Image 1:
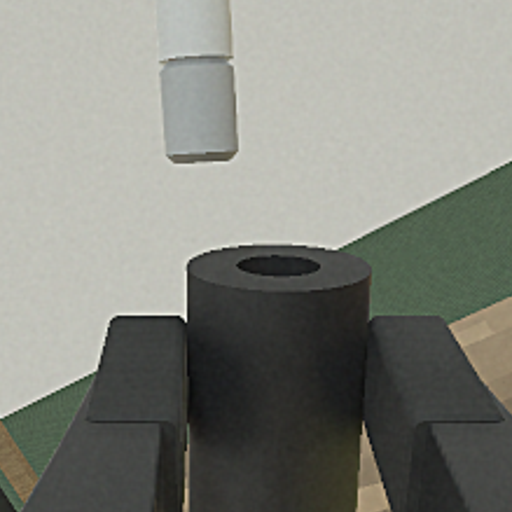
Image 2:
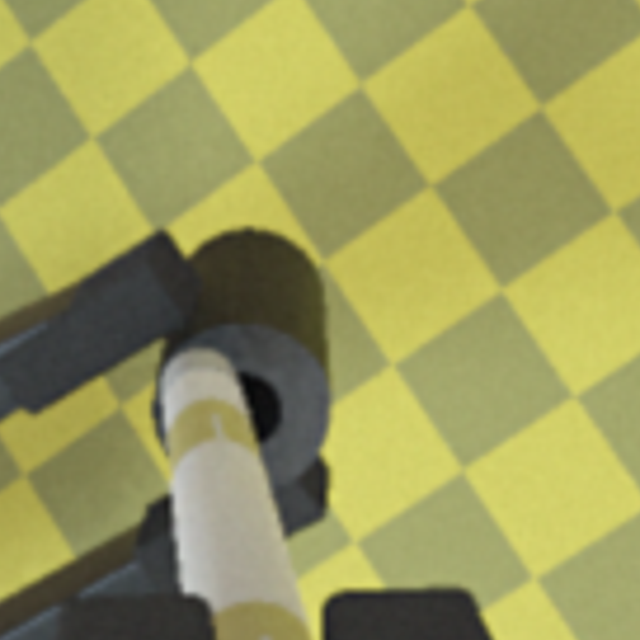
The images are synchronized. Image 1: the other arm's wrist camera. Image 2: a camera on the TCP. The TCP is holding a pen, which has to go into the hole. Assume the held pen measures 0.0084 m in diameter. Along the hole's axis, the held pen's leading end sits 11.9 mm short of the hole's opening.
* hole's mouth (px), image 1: (278, 265)
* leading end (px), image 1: (202, 162)
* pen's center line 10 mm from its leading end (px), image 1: (196, 71)
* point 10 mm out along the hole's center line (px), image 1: (280, 180)
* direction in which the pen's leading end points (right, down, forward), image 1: [0.06, 0.98, 0.19]
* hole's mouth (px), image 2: (241, 411)
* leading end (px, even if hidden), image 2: (199, 384)
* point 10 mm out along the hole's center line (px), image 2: (239, 442)
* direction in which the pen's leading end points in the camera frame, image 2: [0.00, -0.34, 0.94]
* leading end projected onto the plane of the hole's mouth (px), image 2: (203, 349)
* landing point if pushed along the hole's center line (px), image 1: (202, 264)

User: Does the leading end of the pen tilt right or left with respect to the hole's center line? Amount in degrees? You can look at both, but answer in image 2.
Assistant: left, 4°

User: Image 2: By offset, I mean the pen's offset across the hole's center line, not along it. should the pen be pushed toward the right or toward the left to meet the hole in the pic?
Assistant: toward the right

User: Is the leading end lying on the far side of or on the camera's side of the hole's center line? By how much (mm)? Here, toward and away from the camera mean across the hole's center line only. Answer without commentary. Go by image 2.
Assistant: camera's side, 7.3 mm

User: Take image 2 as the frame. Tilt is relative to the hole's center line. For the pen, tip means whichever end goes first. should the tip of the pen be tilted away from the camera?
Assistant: no

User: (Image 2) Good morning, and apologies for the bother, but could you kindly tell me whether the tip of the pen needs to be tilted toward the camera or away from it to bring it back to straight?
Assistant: Toward
